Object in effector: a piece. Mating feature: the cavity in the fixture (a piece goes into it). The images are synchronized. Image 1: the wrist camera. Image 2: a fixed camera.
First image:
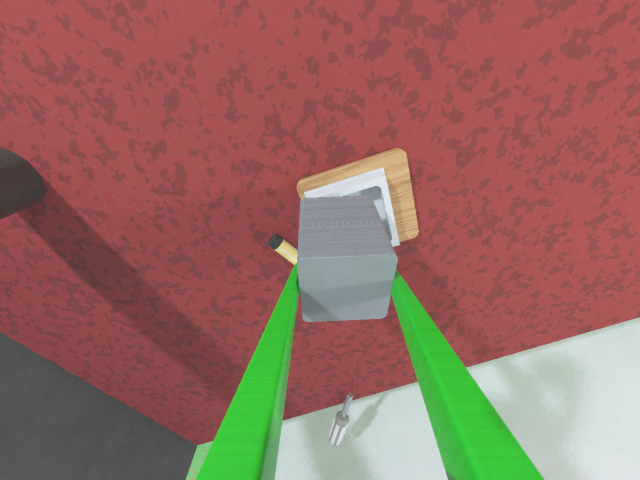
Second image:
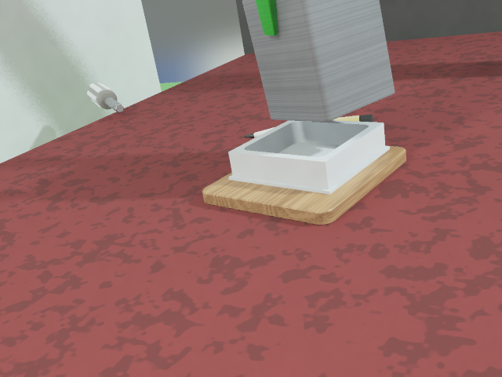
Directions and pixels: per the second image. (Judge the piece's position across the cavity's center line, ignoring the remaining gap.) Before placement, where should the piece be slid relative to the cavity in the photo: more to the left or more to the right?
It should be slid more to the left.

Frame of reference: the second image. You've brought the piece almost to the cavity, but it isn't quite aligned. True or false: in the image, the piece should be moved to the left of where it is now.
True

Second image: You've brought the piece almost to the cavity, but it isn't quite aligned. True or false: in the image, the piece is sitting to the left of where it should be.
False

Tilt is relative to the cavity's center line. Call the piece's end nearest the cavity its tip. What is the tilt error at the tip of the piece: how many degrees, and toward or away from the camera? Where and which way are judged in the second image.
3° toward the camera

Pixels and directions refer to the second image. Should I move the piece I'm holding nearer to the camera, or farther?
I should move it nearer.

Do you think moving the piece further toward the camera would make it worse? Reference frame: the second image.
No

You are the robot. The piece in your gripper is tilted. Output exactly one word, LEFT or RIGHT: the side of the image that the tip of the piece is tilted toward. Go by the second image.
RIGHT

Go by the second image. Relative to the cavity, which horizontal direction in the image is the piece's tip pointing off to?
Right
